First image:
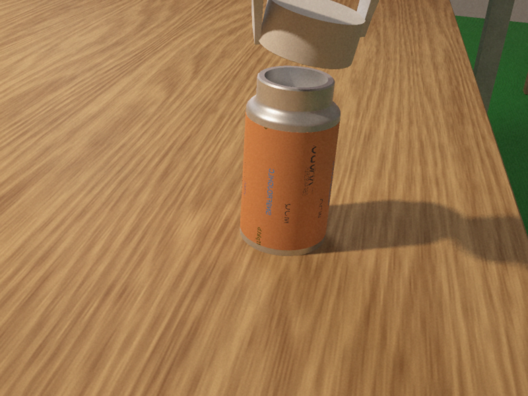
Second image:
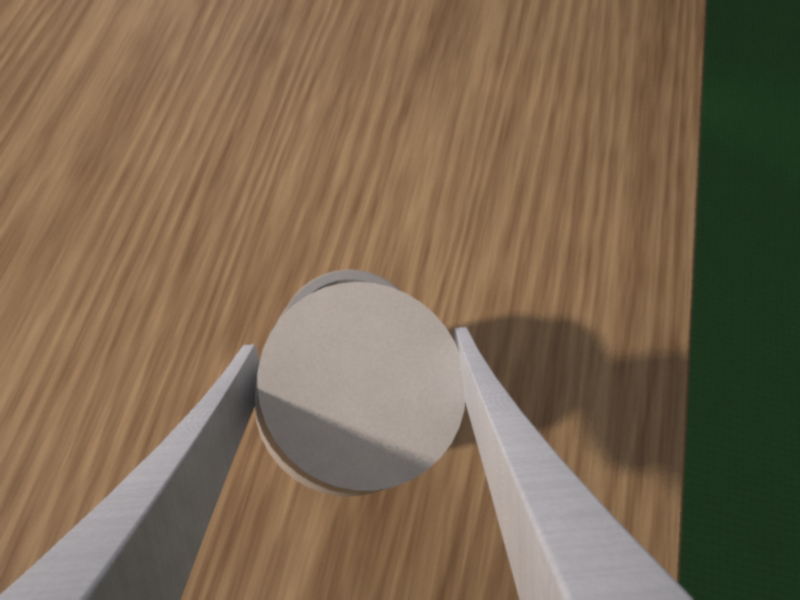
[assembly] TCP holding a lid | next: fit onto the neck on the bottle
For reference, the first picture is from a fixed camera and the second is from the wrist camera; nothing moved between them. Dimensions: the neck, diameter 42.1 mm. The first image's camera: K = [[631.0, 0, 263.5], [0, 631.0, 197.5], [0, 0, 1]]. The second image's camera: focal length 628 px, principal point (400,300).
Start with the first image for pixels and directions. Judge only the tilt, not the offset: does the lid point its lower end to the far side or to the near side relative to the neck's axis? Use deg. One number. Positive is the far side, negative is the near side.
1

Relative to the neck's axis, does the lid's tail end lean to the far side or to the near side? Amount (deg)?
near side, 1°

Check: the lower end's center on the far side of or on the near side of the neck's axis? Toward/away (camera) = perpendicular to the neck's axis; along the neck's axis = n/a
near side

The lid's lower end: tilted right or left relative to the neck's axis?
left

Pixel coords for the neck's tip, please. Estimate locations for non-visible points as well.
(296,76)

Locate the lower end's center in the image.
(305,50)

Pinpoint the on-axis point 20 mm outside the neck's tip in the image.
(299,40)

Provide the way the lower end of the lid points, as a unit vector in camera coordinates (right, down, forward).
[-0.23, 0.84, 0.49]

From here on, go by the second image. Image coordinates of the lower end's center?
(349,399)

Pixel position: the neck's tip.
(350,331)

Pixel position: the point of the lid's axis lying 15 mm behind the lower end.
(360,386)

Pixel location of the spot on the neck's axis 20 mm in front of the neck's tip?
(350,306)

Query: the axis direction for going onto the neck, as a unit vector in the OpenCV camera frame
[-0.08, 0.39, 0.92]

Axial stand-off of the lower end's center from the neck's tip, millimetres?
21.9 mm

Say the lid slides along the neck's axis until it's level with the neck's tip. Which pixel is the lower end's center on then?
(349,418)

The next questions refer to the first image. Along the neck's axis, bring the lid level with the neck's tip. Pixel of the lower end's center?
(301,93)

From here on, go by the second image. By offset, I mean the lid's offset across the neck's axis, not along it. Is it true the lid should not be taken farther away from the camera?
No

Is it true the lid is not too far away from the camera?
Yes
